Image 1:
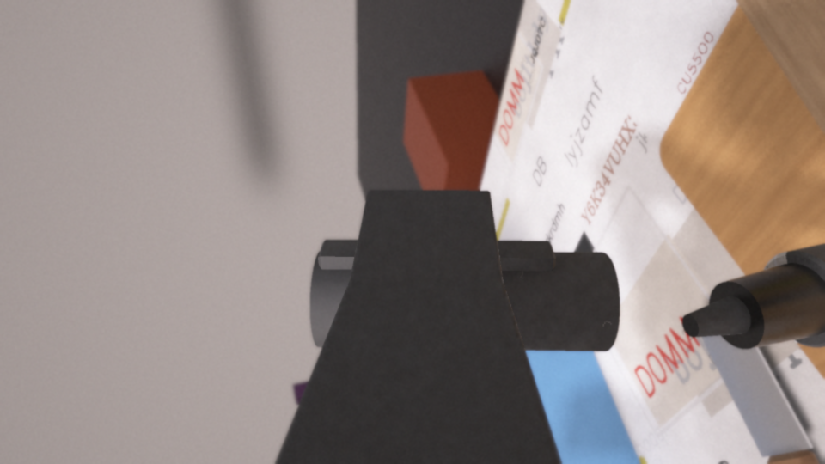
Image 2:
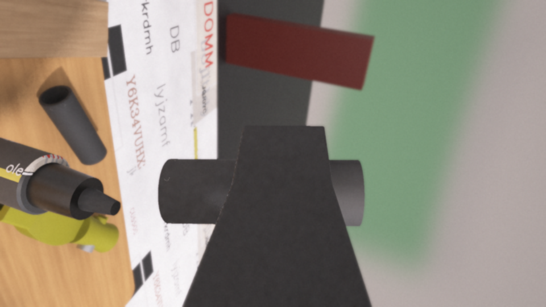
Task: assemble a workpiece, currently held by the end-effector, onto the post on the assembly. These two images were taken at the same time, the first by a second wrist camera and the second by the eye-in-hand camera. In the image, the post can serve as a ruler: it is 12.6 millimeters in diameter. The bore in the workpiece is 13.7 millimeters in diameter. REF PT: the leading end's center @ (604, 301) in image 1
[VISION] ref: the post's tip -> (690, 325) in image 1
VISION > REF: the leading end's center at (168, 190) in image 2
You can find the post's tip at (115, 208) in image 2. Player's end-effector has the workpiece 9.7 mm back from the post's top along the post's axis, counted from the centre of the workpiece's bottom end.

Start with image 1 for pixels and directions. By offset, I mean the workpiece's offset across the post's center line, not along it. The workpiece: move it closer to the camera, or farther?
Closer
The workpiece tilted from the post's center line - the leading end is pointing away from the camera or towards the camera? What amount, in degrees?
Towards, 13°
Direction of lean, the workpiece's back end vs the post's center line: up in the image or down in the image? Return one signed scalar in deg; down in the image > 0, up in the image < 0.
-14
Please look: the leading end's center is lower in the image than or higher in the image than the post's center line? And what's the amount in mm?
Higher, 6.9 mm
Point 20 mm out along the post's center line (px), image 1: (578, 352)
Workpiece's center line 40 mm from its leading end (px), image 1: (369, 298)
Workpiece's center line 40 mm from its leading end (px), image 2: (323, 192)
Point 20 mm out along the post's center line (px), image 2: (186, 232)
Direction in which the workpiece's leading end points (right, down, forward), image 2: [-1.00, -0.01, 0.04]
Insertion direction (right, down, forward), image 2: [-0.94, -0.25, 0.25]
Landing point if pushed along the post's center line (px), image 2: (137, 181)
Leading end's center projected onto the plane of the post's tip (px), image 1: (654, 290)
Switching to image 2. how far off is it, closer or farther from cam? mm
farther, 4.2 mm
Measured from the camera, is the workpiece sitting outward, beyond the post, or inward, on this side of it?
Outward
